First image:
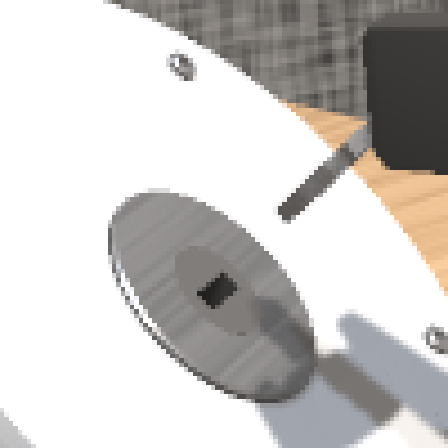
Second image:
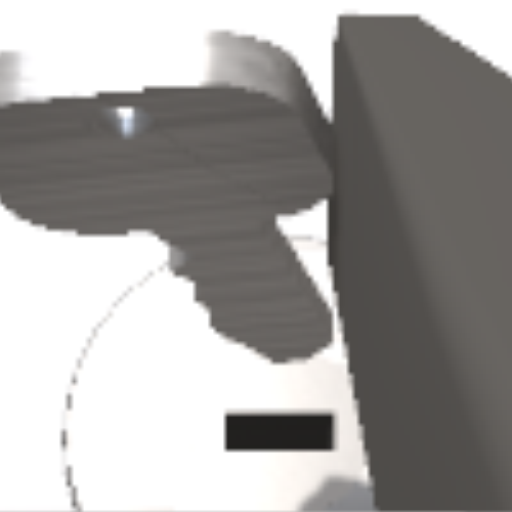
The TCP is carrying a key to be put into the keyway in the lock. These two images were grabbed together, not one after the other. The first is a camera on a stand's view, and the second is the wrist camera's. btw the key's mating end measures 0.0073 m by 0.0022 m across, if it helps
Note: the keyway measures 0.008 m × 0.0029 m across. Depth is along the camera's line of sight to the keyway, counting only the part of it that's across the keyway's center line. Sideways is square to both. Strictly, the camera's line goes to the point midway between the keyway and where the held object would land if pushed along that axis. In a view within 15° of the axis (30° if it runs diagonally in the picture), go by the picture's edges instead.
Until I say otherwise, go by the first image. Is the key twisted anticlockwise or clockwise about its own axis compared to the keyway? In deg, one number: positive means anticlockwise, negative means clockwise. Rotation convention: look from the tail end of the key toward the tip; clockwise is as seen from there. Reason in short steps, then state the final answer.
Across its tip, its midline runs from (279, 206) to (291, 220)
Matched to the keyway, that would run from (279, 206) to (292, 220)
So it's rolled about 1° clockwise
Answer: -1

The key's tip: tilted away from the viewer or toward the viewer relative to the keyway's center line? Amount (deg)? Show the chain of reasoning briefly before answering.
If it were straight, the key would be seen about 60° from end-on
It's seen about 44° from end-on
Its tail end leans 60 - 44 = 16° toward the viewer, so its tip points away from the viewer
Answer: away, 16°
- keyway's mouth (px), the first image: (218, 290)
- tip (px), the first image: (285, 213)
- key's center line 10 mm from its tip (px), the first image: (330, 171)
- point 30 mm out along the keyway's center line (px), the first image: (377, 136)
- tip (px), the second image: (289, 347)
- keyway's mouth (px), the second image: (280, 431)
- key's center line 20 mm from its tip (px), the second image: (217, 240)
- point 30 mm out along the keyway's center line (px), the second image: (305, 271)
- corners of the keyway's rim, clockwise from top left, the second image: (224, 412), (334, 412), (335, 450), (225, 450)
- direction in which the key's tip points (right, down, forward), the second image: [0.22, 0.42, 0.88]
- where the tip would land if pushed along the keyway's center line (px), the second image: (278, 418)
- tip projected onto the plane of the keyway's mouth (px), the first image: (212, 284)

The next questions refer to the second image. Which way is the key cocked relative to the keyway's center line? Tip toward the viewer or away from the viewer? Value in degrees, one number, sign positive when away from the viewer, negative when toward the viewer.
4

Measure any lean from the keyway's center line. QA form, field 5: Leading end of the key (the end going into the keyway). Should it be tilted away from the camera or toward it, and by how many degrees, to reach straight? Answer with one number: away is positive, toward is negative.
-4°
